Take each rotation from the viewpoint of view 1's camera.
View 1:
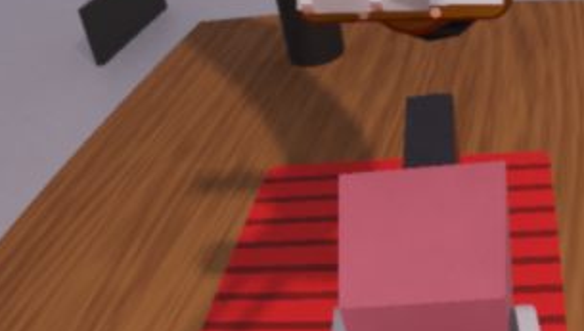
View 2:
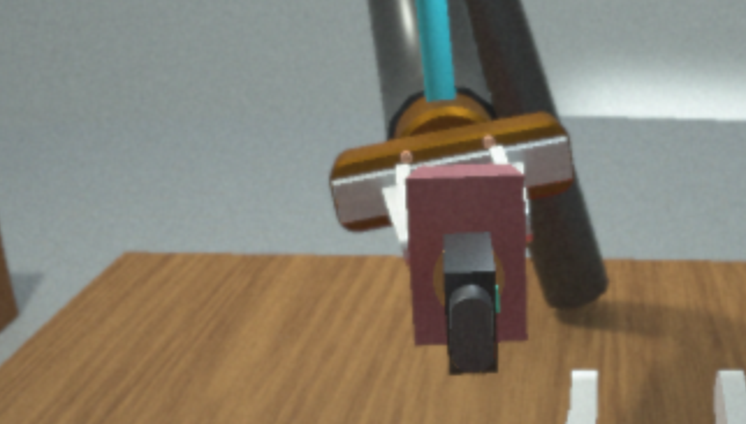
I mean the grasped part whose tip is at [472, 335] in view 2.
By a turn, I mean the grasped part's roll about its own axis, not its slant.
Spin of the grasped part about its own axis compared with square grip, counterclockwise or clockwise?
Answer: Counterclockwise
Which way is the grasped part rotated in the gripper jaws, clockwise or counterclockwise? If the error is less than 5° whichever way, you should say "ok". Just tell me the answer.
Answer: Counterclockwise
